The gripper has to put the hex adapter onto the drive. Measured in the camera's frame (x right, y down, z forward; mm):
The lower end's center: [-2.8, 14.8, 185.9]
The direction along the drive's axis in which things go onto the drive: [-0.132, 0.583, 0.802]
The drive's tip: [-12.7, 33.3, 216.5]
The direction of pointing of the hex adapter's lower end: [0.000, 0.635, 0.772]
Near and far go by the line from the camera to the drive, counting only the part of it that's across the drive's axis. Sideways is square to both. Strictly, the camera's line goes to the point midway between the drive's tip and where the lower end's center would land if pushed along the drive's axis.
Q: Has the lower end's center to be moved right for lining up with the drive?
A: No
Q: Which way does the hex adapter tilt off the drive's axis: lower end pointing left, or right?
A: Right
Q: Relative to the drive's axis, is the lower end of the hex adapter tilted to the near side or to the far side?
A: Near side
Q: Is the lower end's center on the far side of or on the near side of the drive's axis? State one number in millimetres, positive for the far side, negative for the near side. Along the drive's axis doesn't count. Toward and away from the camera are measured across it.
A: -2.2
